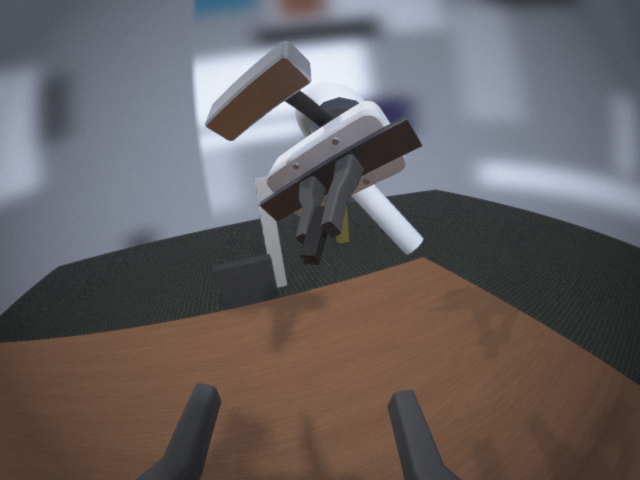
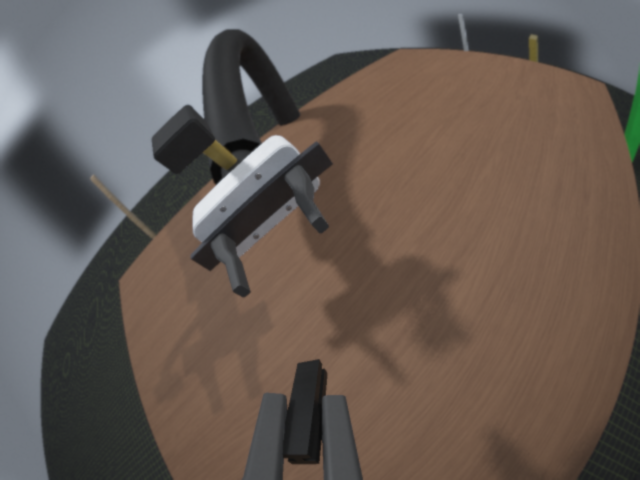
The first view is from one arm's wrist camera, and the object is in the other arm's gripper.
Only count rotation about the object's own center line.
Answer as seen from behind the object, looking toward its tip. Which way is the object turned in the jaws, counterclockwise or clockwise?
counterclockwise
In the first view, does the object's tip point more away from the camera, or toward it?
toward
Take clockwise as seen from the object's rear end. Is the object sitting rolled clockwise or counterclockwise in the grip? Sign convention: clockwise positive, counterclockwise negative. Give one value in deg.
-25
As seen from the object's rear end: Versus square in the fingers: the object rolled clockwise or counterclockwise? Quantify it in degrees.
25° counterclockwise
